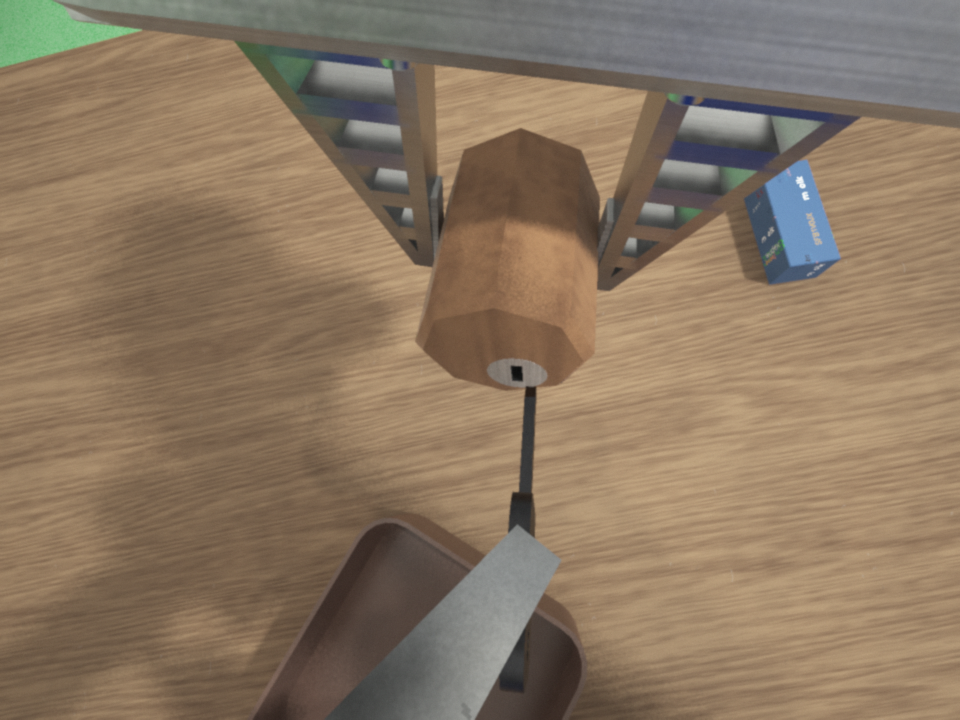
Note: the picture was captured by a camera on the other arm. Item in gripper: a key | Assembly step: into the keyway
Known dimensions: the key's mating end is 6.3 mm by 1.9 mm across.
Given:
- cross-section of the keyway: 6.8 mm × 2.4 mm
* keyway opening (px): x=516, y=373
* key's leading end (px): x=531, y=388
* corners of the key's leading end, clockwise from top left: x=525, y=386, x=536, y=386, x=536, y=390, x=526, y=390
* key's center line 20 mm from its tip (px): x=525, y=502
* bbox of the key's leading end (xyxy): [525, 386, 536, 390]
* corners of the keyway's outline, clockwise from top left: x=510, y=365, x=522, y=366, x=523, y=381, x=511, y=380
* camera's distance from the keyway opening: 9.9 cm
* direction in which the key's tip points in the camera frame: [0.09, -0.89, 0.44]
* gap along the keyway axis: 7.6 mm
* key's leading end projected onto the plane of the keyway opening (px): x=535, y=351
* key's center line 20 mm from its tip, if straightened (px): x=519, y=500
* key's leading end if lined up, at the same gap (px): x=512, y=407
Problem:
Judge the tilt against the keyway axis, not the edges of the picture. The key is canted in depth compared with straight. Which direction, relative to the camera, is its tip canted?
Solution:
Toward the camera
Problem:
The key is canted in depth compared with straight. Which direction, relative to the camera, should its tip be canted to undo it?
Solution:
Away from the camera
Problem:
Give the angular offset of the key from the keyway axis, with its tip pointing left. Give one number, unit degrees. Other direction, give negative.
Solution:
2.5
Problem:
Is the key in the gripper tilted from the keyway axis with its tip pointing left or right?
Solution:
left
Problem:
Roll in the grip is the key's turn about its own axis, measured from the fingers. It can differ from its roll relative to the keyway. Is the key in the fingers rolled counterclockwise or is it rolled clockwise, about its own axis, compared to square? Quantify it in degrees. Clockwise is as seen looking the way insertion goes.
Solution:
4.3 deg counterclockwise
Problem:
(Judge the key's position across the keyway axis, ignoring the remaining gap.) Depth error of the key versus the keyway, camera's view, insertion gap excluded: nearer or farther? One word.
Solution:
nearer
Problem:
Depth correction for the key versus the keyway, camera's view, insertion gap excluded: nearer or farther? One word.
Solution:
farther
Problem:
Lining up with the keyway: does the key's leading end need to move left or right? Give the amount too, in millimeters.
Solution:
3.0 mm left
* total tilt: 3.0 deg
